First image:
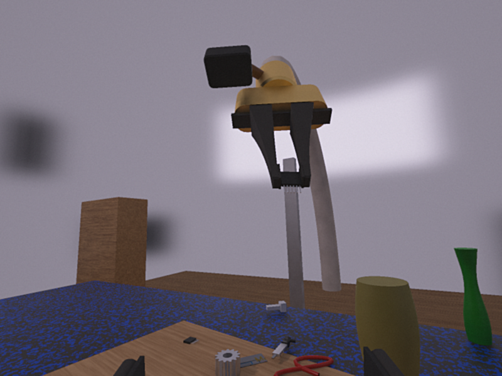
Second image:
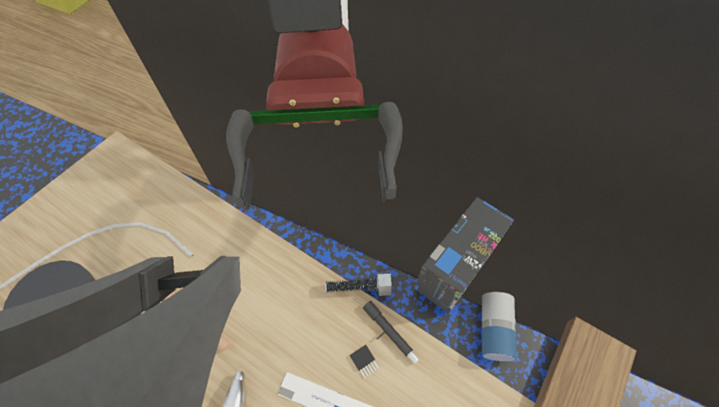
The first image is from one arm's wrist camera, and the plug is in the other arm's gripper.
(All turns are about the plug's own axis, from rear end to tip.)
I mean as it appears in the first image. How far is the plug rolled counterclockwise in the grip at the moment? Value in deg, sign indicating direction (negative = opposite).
-5

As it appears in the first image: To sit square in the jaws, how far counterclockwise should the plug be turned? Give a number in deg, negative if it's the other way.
+5

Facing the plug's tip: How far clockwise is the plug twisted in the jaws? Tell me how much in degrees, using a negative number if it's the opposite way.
+5

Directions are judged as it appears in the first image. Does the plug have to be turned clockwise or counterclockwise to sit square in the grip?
counterclockwise
